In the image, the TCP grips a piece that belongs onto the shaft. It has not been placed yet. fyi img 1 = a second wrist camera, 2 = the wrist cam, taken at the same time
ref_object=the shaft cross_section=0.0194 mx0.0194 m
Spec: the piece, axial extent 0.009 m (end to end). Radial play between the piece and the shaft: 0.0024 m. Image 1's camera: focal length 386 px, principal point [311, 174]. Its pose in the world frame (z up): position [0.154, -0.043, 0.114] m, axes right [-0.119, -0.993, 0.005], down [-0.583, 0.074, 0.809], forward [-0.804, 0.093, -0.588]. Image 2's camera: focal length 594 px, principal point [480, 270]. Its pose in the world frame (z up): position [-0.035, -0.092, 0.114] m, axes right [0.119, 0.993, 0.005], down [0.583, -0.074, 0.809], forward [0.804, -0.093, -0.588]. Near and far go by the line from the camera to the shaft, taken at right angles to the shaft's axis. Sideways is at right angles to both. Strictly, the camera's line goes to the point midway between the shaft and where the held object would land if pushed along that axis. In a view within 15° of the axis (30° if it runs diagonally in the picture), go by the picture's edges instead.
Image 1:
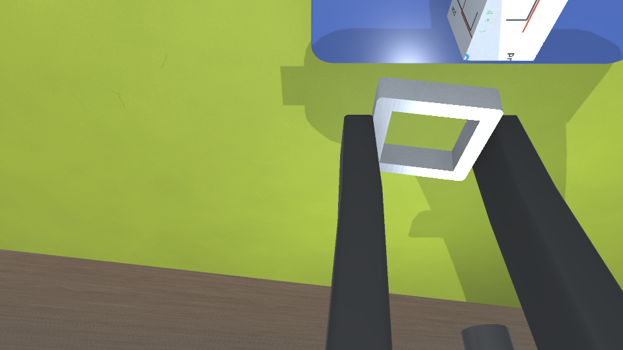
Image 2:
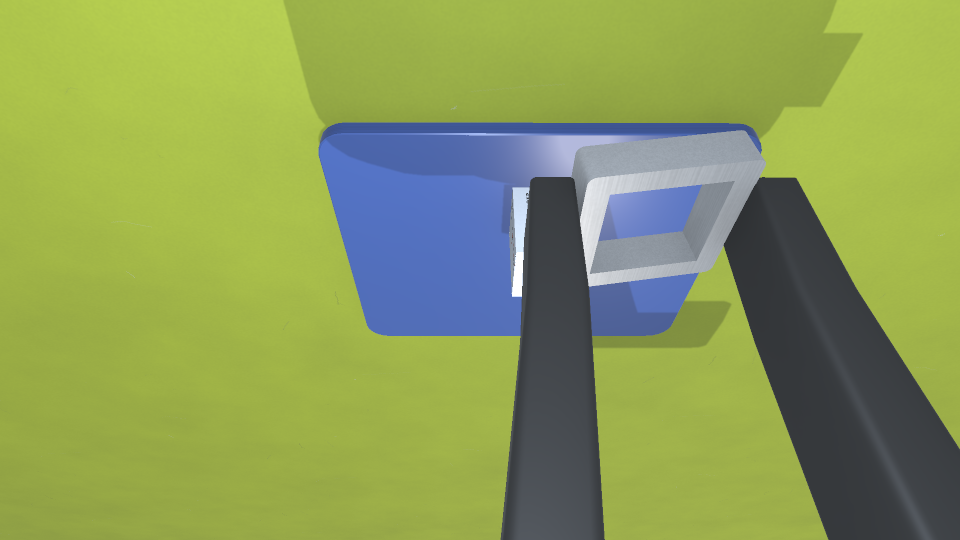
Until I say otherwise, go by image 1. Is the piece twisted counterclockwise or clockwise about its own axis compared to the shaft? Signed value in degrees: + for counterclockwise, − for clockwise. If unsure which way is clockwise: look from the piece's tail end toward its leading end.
0

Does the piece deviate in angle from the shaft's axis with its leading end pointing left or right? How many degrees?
right, 8 degrees

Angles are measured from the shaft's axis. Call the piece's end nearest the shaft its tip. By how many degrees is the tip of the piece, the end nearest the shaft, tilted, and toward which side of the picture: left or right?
8° to the right

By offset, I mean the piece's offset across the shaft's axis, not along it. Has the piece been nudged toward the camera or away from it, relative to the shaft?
Away from it

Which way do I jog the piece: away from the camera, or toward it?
toward

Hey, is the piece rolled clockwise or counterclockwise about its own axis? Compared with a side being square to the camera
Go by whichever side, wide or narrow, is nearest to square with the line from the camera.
clockwise

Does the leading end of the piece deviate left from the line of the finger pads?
no
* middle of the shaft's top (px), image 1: [513, 29]
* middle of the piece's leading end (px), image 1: [424, 122]
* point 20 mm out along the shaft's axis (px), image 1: [541, 81]
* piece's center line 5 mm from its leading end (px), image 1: [424, 134]
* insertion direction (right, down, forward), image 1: [-0.01, -0.81, 0.59]
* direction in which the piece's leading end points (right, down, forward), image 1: [0.14, -0.81, 0.57]
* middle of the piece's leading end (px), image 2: [643, 199]
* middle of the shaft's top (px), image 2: [551, 275]
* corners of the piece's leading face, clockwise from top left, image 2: [576, 146], [748, 128], [696, 242], [556, 259]
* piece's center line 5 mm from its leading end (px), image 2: [651, 217]
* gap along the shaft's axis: 2.9 mm
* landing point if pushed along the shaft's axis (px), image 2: [641, 189]
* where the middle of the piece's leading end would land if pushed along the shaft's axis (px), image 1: [422, 116]
